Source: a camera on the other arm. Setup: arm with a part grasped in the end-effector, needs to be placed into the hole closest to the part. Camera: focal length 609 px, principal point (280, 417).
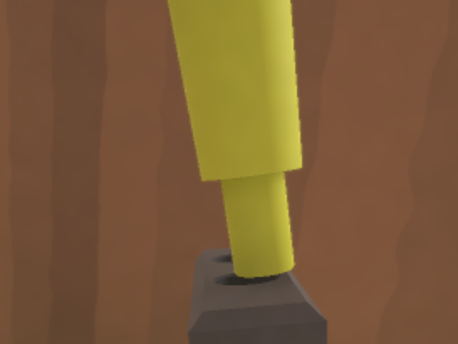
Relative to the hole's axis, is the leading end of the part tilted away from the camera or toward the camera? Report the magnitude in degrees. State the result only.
0 degrees
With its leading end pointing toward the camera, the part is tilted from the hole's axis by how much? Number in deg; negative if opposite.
0
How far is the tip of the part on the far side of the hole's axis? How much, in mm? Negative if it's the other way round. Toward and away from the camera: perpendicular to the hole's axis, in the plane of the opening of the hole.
-3
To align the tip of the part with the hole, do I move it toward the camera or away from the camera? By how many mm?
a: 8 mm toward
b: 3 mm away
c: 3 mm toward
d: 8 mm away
b
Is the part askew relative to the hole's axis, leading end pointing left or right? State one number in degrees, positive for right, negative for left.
3
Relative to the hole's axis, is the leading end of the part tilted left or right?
right
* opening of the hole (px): (246, 278)
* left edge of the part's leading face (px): (236, 274)
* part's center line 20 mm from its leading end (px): (247, 141)
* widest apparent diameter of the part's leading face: 57 px
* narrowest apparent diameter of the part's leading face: 11 px
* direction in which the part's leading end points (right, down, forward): [0.12, 0.91, 0.41]
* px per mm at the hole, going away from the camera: 1.1
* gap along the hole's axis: 2 mm
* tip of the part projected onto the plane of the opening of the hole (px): (265, 280)
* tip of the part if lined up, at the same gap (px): (245, 268)
